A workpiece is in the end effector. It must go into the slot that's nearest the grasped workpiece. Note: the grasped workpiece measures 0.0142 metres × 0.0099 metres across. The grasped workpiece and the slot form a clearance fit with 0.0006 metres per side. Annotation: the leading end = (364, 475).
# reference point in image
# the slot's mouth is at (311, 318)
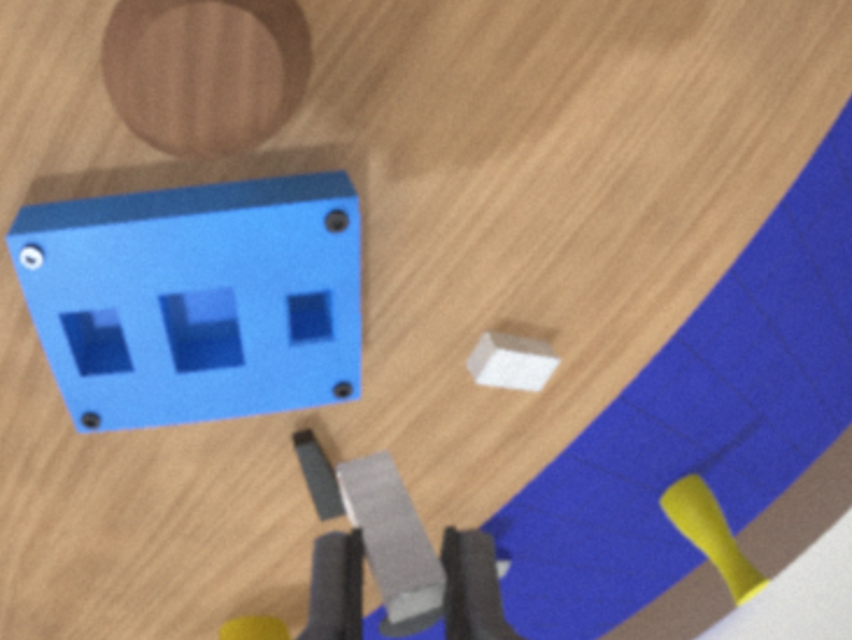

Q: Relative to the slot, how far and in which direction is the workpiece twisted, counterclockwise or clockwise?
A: It's twisted 6° counterclockwise.

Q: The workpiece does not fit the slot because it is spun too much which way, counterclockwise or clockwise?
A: counterclockwise

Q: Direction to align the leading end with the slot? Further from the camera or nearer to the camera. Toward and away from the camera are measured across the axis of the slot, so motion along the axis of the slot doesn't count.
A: further

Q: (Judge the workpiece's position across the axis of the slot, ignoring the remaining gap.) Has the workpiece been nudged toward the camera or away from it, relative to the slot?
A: Toward it

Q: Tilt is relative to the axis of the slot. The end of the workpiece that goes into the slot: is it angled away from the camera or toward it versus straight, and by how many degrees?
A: Toward the camera, 7°

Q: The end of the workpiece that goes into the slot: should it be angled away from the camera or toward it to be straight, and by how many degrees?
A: Away from the camera, 7°

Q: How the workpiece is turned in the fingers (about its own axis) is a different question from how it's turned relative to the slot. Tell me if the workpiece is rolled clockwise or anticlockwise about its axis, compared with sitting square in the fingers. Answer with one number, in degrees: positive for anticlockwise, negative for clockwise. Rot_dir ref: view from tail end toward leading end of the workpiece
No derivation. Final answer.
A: +4

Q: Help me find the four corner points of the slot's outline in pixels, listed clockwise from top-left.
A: (287, 297), (331, 291), (333, 338), (292, 344)

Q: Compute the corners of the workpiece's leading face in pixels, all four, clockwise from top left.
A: (335, 465), (387, 448), (390, 484), (342, 500)

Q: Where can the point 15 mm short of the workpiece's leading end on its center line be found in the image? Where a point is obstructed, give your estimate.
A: (392, 542)

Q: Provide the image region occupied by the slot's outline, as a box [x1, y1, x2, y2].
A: [287, 291, 333, 344]

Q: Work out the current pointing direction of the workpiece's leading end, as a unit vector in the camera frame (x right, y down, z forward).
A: [-0.33, -0.53, 0.78]

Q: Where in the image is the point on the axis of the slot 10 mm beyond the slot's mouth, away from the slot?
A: (318, 343)

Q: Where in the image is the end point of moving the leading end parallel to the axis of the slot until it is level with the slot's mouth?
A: (315, 309)
